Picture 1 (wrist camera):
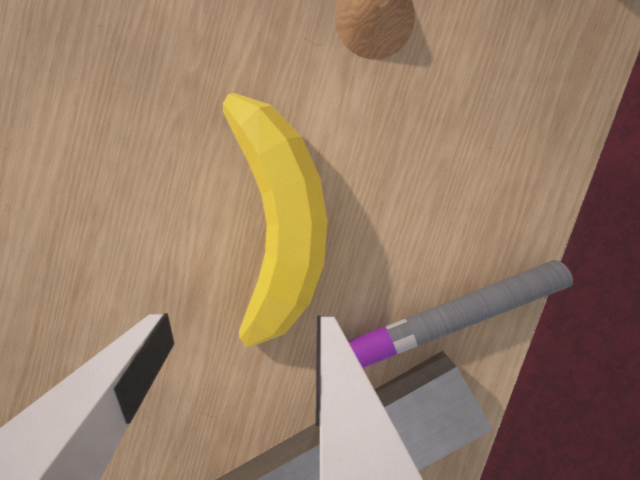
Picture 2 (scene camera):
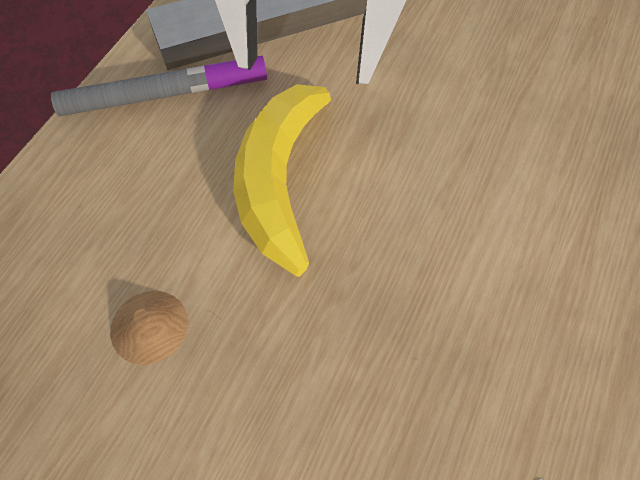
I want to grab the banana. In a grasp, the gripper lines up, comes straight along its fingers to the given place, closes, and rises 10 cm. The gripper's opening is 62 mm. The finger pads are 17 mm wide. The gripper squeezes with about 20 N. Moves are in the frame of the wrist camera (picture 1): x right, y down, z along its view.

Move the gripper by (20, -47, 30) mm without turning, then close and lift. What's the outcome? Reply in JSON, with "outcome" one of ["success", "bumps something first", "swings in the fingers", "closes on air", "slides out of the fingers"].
{"outcome": "success"}
